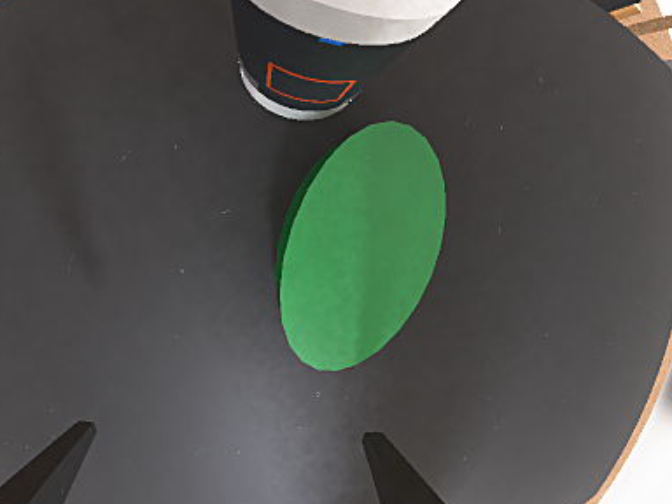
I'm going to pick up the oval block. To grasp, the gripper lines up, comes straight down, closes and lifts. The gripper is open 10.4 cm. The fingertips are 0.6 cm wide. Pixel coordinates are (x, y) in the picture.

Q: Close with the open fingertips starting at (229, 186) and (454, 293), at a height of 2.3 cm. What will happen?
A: It's held firmly, and lifts cleanly.
